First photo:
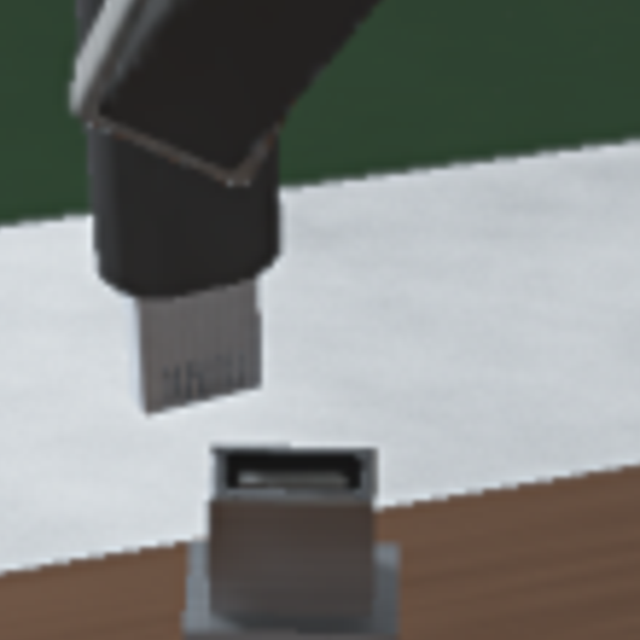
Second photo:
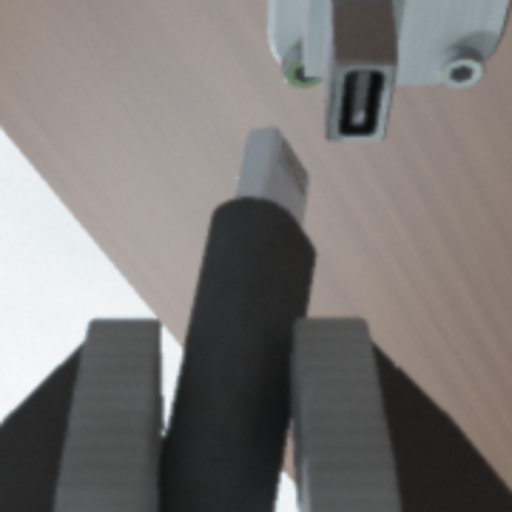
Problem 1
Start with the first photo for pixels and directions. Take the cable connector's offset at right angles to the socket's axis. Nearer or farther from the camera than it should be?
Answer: farther
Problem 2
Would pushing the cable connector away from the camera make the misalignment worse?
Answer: Yes
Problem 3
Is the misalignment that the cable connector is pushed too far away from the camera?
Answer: Yes
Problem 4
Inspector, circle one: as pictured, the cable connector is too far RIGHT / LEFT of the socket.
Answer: Left
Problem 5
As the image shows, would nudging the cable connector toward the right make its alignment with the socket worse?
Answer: No
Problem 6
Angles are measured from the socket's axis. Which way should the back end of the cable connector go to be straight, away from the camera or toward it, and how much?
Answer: Toward the camera, 10 degrees.
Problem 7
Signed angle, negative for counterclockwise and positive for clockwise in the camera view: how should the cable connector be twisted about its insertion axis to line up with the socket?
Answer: 26°
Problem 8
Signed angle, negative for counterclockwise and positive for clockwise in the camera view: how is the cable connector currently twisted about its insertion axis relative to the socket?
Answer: -26°
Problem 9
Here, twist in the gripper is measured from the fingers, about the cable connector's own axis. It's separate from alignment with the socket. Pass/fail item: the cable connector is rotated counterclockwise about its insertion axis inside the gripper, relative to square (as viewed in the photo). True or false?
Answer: True
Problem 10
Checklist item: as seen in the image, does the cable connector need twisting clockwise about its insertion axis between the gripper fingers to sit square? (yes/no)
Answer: Yes
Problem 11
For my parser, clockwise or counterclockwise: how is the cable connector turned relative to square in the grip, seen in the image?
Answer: counterclockwise
